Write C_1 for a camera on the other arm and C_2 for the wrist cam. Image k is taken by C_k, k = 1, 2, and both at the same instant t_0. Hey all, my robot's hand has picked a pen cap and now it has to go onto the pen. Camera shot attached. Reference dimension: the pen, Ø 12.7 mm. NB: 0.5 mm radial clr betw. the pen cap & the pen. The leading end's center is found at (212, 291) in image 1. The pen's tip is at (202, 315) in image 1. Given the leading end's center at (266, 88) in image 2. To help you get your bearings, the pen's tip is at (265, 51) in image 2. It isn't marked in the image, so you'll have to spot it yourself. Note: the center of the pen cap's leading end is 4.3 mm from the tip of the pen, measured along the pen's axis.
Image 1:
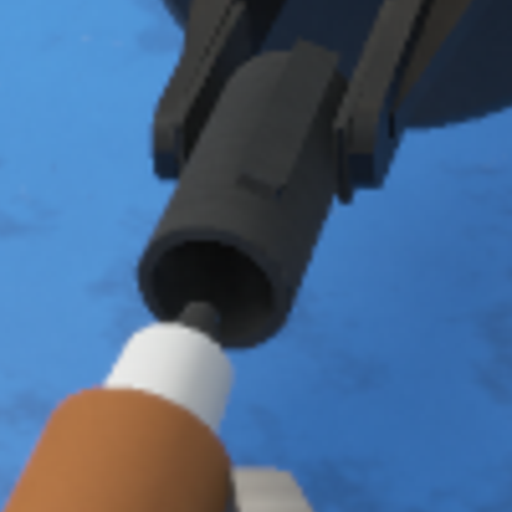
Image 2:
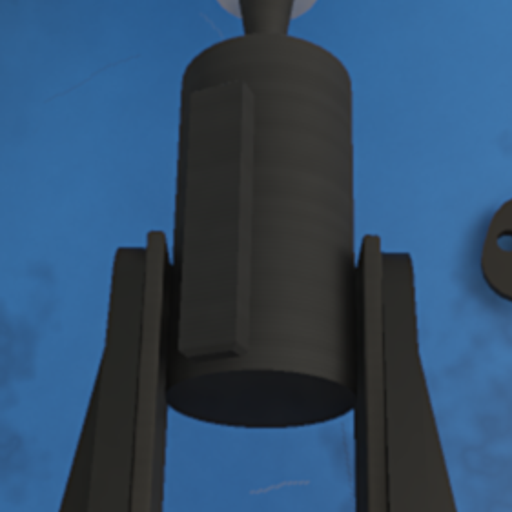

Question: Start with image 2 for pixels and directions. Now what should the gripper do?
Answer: It's lined up and straight, so slide it straight on.
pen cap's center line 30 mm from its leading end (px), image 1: (282, 133)
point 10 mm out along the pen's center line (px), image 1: (228, 256)
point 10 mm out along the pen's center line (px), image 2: (264, 135)
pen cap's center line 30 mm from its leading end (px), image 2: (261, 364)
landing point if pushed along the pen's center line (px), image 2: (267, 53)
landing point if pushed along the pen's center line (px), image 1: (200, 317)
